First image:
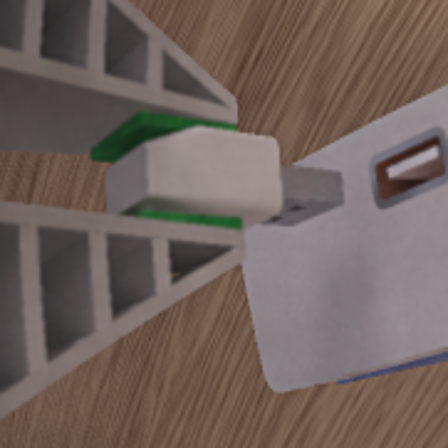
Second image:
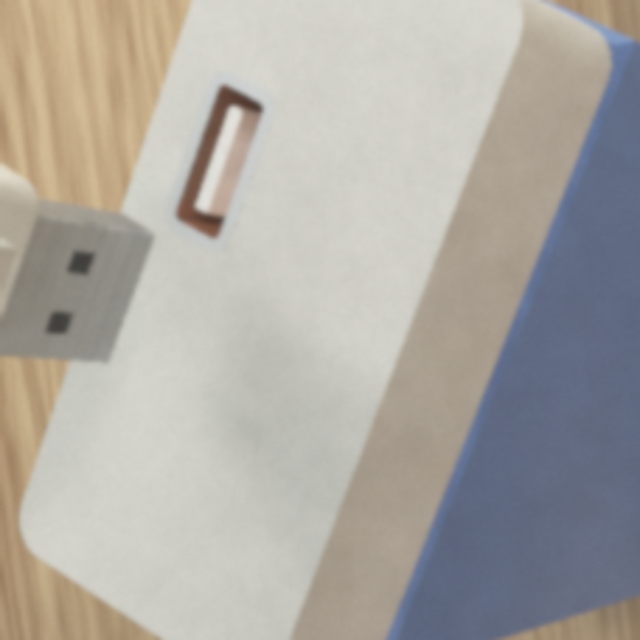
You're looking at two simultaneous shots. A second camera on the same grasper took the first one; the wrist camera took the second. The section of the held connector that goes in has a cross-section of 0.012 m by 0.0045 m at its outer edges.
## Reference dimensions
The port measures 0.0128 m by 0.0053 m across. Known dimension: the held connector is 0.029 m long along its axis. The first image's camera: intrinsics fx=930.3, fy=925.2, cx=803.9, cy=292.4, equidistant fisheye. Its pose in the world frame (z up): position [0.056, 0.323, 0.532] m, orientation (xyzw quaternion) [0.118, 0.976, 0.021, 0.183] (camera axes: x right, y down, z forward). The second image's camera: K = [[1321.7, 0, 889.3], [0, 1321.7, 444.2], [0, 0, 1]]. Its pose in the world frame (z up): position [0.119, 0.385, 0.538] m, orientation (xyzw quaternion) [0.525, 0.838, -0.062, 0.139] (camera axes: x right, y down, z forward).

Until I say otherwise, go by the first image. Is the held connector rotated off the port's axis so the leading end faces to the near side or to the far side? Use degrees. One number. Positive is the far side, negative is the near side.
-1.2
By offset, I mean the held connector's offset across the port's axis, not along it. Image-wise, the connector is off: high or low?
Low
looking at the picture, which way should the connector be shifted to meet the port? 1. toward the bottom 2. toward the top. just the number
2
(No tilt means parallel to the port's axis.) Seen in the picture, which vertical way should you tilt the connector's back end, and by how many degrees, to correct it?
Down, 4.8°
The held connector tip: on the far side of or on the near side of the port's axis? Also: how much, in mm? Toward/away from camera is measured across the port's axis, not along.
Far side, 11.6 mm
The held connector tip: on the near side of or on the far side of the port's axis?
Far side
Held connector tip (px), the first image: (316, 199)
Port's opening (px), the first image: (409, 169)
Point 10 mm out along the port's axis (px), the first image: (352, 167)
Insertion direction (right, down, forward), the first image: [0.35, -0.08, 0.93]
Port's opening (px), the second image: (219, 162)
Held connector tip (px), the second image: (117, 288)
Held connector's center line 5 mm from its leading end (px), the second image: (60, 281)
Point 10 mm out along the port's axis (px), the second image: (121, 141)
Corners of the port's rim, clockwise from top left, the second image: (220, 81), (266, 104), (217, 242), (173, 217)
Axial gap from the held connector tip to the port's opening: 6.3 mm
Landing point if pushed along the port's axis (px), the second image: (178, 293)
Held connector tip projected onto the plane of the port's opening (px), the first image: (350, 199)
